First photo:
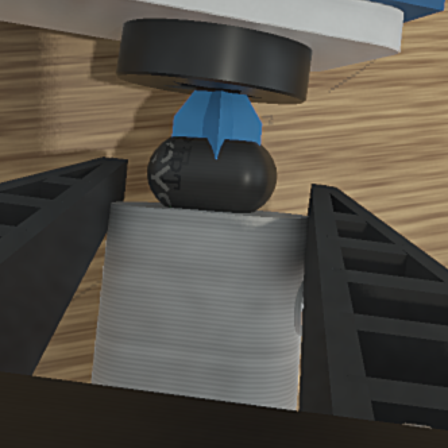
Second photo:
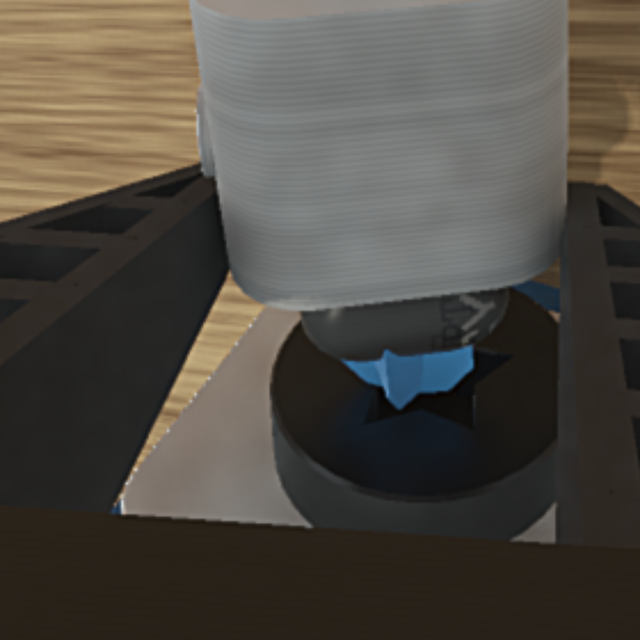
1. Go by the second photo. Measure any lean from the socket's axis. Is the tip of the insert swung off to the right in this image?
Yes.
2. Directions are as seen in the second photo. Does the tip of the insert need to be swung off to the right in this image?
No.
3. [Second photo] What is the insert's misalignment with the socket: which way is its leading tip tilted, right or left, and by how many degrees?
Right, 3 degrees
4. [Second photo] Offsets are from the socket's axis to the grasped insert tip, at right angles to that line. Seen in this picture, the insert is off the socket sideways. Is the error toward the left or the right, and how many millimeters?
Toward the left, 1.7 mm
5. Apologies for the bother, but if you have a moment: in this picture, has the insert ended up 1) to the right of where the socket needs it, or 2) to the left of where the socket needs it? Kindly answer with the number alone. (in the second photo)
2
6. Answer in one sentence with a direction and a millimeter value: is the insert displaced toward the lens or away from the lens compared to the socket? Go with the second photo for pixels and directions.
It is displaced 1.0 mm toward the lens.
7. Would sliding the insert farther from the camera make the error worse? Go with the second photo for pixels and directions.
No
